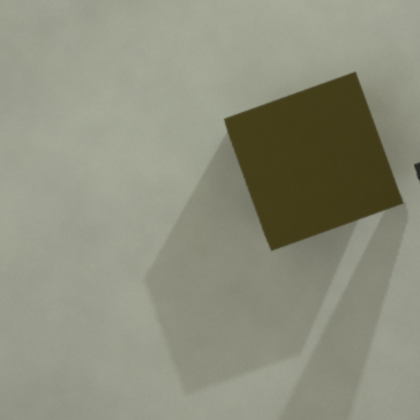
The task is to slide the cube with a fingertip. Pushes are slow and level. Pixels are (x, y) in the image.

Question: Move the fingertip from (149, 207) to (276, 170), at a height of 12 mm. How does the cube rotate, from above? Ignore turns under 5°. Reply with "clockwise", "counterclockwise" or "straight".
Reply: straight
